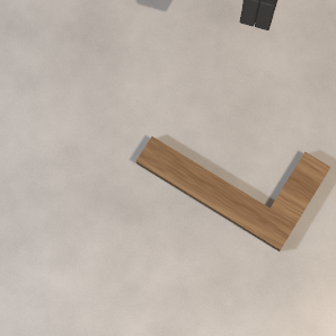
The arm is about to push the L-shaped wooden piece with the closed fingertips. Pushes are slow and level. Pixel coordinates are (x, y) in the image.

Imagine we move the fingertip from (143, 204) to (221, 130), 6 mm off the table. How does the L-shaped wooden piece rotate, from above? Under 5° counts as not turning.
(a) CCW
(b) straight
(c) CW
c
